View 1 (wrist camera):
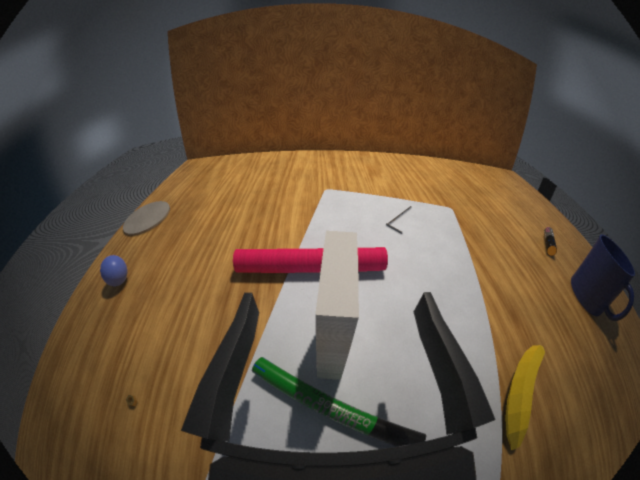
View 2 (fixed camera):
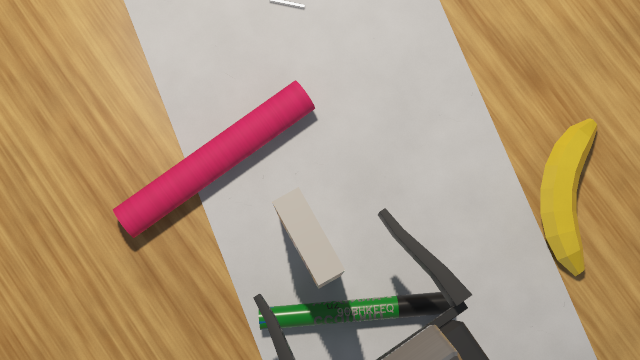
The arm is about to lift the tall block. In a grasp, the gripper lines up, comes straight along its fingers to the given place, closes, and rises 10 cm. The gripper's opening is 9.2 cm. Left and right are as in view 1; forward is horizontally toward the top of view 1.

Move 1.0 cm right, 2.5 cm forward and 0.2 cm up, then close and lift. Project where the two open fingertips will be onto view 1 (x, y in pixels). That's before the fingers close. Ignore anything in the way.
(278, 268) and (423, 268)

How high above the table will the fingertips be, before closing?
8.6 cm

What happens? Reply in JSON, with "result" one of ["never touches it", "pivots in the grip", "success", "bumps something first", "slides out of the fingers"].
{"result": "success"}

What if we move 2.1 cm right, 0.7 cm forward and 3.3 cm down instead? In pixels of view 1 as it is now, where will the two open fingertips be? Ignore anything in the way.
(297, 322) and (427, 318)

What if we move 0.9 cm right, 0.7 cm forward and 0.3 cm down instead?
(274, 297) and (427, 295)
